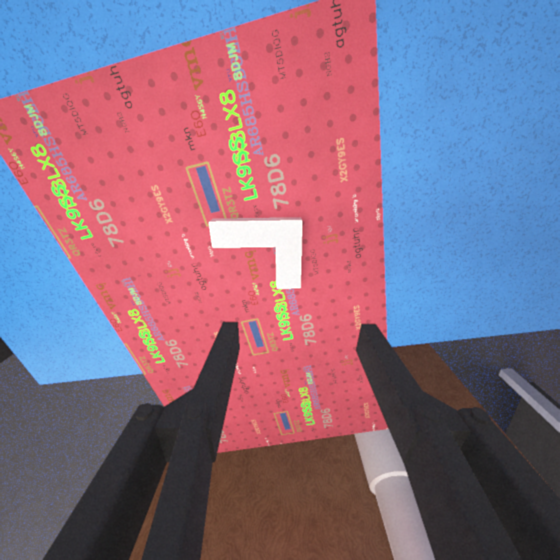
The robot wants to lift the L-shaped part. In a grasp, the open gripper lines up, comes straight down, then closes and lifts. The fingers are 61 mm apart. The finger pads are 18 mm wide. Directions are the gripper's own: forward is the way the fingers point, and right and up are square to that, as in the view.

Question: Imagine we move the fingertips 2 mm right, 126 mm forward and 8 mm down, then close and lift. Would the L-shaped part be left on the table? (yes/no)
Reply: yes

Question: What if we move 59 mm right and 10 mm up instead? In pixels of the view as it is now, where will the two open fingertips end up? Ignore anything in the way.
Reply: (357, 322) and (478, 324)

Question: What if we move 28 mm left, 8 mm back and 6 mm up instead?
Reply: (175, 334) and (305, 336)

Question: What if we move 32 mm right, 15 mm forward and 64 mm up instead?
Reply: (308, 202) and (442, 205)

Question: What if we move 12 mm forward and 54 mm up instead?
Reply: (236, 224) and (370, 227)

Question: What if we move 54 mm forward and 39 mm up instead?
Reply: (248, 233) and (343, 235)

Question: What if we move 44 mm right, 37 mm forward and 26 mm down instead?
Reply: (311, 331) and (398, 333)

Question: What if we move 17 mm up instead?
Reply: (237, 307) and (364, 309)

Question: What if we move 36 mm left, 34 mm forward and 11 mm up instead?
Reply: (187, 285) and (286, 287)
